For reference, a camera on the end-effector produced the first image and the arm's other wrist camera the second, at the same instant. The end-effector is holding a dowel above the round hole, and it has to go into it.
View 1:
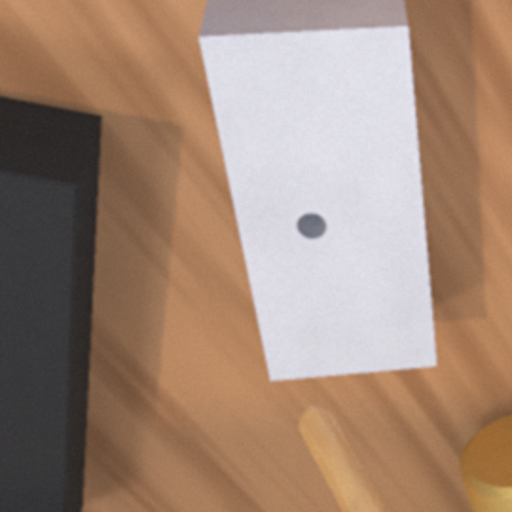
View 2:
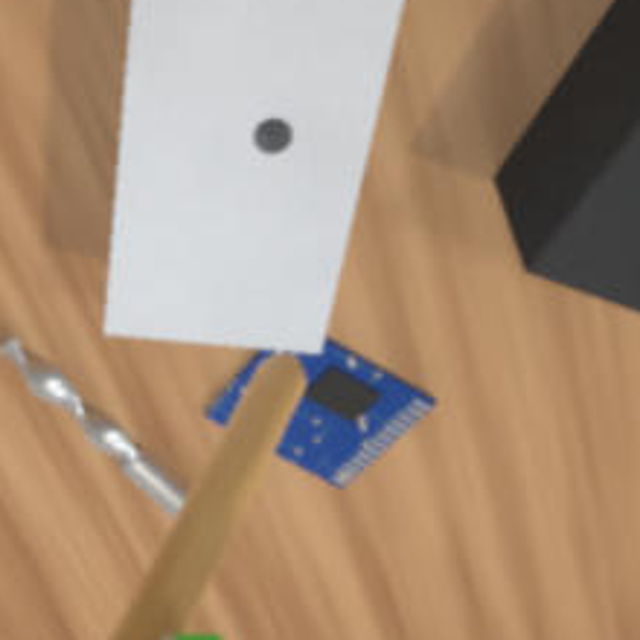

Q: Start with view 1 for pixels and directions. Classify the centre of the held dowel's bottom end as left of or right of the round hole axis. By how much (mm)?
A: 0.2 mm right
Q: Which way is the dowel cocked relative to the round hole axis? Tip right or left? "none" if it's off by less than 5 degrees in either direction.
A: Left
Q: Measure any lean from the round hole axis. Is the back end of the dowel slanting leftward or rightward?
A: It slants rightward.
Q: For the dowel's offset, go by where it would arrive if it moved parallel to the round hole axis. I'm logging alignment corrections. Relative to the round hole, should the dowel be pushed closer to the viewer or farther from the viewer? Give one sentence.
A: It should be pushed closer to the viewer.
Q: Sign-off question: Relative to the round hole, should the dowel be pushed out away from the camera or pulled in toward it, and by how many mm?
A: In toward the camera, 1.3 mm
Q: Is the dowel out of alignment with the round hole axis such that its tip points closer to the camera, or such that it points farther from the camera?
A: Farther
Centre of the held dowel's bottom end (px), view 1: x=309, y=411
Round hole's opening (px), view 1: x=311, y=226
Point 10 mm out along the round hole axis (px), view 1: x=311, y=252
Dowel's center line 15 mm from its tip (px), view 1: x=340, y=466
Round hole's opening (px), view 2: x=272, y=136
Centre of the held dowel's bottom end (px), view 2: x=289, y=361
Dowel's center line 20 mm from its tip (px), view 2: x=232, y=473
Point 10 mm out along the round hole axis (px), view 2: x=274, y=169
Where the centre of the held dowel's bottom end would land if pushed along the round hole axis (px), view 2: x=274, y=128
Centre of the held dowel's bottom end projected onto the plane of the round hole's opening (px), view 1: x=312, y=231
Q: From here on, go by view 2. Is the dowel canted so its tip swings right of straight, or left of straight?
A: Right
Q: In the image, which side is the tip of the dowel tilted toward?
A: Right
